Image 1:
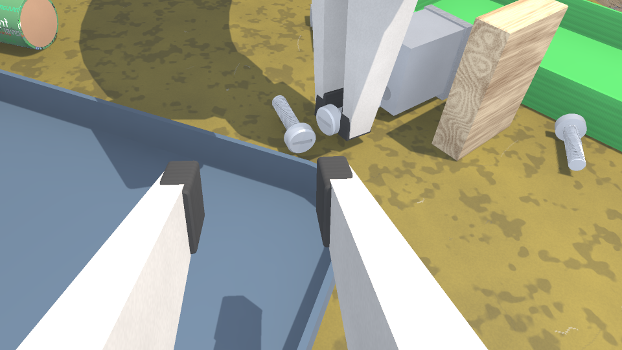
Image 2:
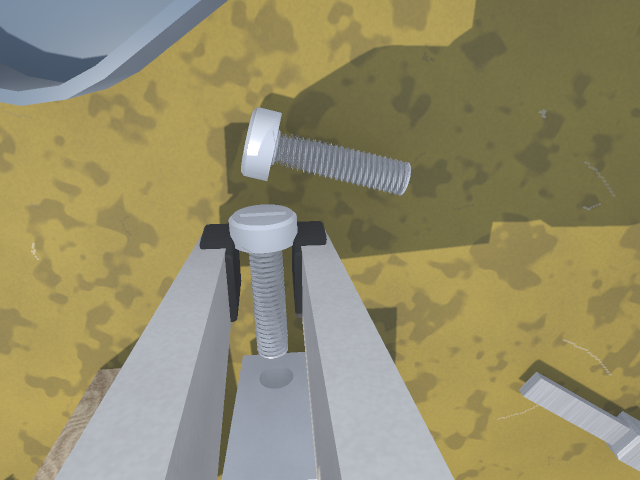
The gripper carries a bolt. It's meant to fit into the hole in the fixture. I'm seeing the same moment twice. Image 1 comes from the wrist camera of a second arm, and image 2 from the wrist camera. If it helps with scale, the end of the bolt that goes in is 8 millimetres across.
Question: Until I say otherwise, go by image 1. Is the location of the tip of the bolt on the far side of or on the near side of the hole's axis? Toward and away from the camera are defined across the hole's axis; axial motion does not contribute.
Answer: far side
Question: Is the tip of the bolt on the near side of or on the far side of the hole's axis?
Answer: far side
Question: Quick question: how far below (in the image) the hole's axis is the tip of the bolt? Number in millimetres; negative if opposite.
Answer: +2.2
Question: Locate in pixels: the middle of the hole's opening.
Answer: (385, 92)
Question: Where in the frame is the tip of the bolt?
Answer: (376, 100)
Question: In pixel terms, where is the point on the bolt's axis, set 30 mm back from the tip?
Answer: (334, 117)
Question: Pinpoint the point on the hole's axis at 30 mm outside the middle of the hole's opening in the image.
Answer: (344, 109)
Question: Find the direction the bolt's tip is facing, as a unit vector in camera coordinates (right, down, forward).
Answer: [0.79, -0.37, 0.49]
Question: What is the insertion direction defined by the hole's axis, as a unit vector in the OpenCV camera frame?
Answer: [0.78, -0.39, 0.49]
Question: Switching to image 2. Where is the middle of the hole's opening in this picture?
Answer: (276, 377)
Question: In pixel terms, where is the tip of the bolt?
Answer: (273, 349)
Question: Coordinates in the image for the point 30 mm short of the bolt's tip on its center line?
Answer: (264, 241)
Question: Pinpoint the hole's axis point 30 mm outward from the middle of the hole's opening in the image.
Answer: (266, 272)
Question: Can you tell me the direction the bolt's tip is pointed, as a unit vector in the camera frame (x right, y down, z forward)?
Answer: [0.02, 0.92, 0.40]
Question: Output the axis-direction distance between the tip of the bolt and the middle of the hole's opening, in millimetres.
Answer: 6.5 mm
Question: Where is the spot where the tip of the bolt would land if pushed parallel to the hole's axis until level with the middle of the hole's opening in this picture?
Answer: (275, 370)
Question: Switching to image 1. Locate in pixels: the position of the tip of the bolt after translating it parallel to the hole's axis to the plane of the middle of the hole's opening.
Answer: (384, 97)
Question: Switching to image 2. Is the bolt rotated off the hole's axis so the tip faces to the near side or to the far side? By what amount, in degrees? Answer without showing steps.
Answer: 0°
